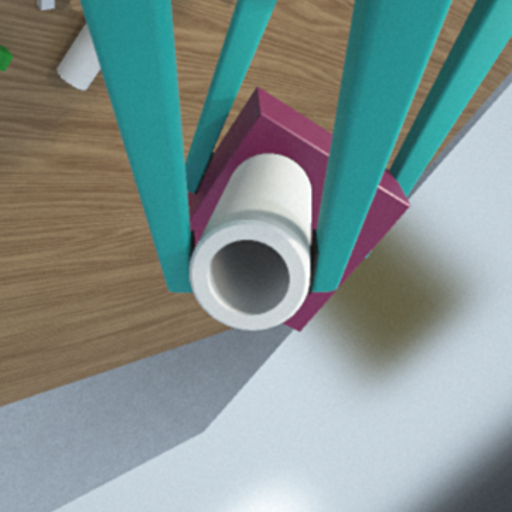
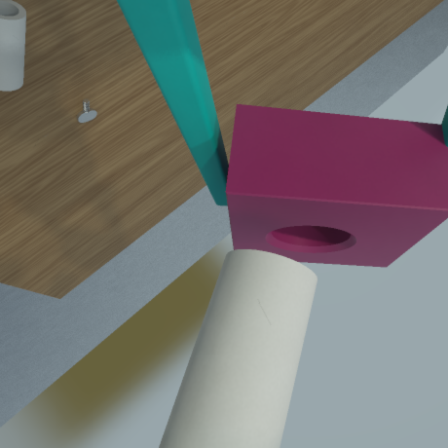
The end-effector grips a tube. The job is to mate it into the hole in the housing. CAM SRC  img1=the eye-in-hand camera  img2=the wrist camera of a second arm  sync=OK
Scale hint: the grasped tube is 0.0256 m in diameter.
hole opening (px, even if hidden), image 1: (267, 234)
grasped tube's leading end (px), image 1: (269, 195)
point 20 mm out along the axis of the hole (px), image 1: (271, 266)
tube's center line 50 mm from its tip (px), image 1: (253, 258)
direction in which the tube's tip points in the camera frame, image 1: [0.12, -0.39, 0.91]
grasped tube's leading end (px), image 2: (271, 269)
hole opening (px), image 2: (310, 240)
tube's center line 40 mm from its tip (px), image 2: (223, 437)
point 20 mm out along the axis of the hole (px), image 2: (309, 303)
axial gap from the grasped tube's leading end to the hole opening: 14.4 mm
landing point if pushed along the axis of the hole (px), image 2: (274, 219)
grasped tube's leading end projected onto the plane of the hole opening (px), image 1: (266, 175)

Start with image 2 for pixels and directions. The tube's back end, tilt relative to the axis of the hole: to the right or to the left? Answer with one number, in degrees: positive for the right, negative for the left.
-11

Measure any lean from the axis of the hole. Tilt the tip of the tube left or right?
Left

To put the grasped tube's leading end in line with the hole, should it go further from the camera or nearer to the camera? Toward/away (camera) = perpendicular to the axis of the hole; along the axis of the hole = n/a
further

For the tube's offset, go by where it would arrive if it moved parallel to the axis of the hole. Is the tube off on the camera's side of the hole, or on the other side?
the camera's side

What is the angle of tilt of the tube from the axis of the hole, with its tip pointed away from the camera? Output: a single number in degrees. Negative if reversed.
+5

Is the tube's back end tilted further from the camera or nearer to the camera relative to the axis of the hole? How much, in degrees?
nearer, 5°

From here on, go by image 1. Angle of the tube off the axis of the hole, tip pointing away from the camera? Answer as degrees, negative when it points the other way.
+11

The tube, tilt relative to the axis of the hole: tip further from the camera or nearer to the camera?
further

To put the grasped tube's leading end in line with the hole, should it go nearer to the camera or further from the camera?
further
